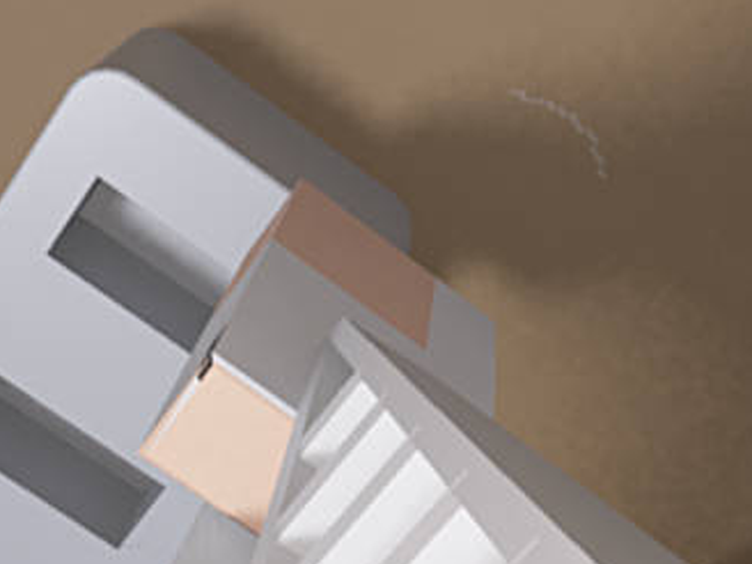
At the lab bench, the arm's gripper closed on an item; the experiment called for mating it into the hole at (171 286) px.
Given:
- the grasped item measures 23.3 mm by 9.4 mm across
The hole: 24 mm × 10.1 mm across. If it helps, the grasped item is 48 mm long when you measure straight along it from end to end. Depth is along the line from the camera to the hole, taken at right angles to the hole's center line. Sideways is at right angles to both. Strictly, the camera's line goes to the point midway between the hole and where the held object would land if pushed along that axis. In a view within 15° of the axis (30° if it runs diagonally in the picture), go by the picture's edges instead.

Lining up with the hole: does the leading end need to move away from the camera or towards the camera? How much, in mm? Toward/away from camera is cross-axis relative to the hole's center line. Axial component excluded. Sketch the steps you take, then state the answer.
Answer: Leading end at (371, 286), hole at (171, 286)
Gap along the axis ≈ 1.5 mm
Pushed straight in, it lands at (372, 280)
Its miss has a component of 78.8 px towards the camera
Scale that way ≈ 9.45 px/mm
Offset = 78.8 / 9.45 = 8.3 mm
Answer: 8.3 mm away
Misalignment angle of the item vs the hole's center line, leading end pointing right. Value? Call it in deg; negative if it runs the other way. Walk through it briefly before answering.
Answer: Leading end at (371, 286)
10 mm back along its center line: (362, 320)
If it were straight, that would be at (363, 323)
The difference has a component of 2.5 px left
At about 10.94 px/mm, that's 2.5 / 10.94 = 0.2 mm
Its tail end leans asin(0.2 / 10) = 1° that way, so its leading end points right
Answer: 1
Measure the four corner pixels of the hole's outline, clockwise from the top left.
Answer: (97, 175), (297, 317), (241, 390), (45, 254)
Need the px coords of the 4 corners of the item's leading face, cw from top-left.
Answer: (304, 184), (488, 321), (435, 383), (254, 251)
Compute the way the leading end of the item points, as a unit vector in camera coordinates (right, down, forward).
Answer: [0.12, -0.42, 0.90]
